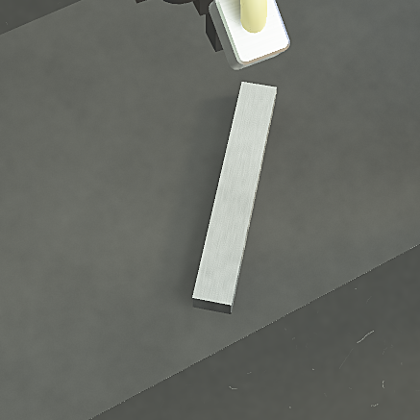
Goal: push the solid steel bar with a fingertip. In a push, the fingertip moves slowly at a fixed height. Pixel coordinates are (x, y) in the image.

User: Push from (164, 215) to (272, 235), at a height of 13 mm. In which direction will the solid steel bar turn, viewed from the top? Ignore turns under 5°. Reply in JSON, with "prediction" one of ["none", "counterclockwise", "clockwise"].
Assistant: {"prediction": "counterclockwise"}
